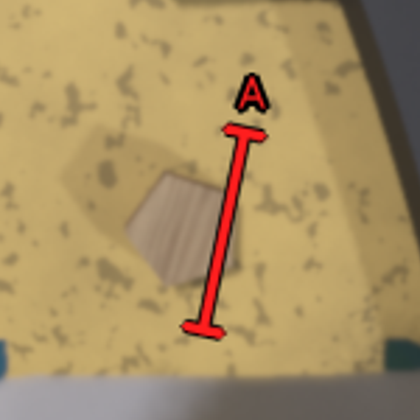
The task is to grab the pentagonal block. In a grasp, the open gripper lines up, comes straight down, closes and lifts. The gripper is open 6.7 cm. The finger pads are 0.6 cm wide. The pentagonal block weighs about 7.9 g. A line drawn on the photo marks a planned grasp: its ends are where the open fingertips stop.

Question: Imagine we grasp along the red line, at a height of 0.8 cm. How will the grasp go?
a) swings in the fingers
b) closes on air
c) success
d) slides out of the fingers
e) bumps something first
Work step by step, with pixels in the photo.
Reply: Open fingertips: (203, 329) and (244, 132)
Way in: clear.
The fingers overlap it by 0.8 cm from their tips.
Width at the pads: 2.5 cm
Once gripped, the pads press on it about 20° from head-on.
Weight: about 7.9 g
Center of mass: (183, 227), 1.4 cm horizontally from the middle of where it's gripped
The pads can hold that.
Answer: c
